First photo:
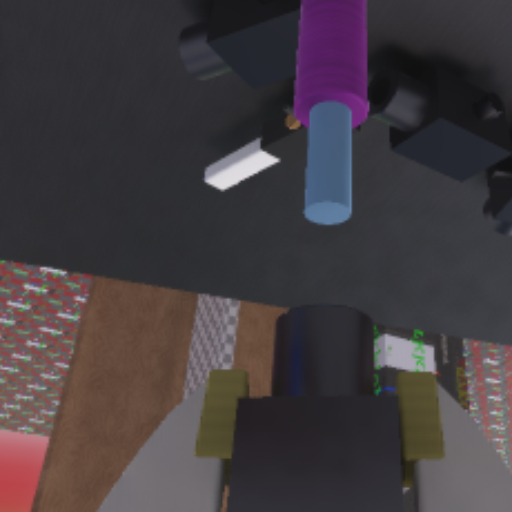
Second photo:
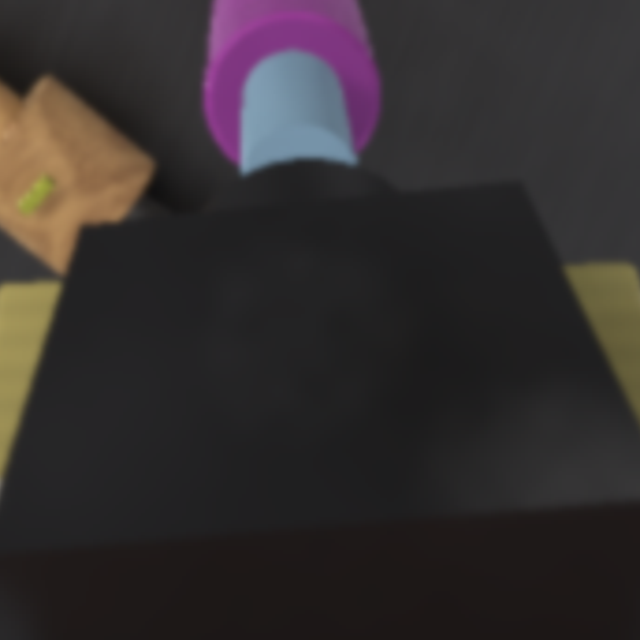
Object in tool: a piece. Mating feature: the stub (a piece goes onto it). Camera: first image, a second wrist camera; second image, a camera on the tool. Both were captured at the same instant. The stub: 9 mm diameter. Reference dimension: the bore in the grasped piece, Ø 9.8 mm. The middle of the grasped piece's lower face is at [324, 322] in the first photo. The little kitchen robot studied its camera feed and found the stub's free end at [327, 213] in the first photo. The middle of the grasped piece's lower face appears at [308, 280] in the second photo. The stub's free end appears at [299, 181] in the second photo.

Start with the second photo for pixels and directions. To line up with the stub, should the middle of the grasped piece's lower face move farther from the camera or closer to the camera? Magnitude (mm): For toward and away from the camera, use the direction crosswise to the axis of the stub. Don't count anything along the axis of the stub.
0.0 mm
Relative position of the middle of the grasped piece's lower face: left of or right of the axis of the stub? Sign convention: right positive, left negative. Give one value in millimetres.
0.0
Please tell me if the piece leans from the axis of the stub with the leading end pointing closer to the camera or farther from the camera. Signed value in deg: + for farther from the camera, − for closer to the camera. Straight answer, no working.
0
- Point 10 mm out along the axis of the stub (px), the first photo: [326, 264]
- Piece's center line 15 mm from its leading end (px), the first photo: [322, 422]
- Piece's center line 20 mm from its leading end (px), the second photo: [319, 426]
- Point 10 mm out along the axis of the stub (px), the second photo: [303, 226]
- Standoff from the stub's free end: 20.1 mm
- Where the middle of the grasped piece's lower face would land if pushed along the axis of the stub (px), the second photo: [299, 180]
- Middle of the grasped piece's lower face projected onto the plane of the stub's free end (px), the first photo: [327, 213]
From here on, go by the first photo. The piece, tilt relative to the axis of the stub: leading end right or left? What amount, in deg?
0°
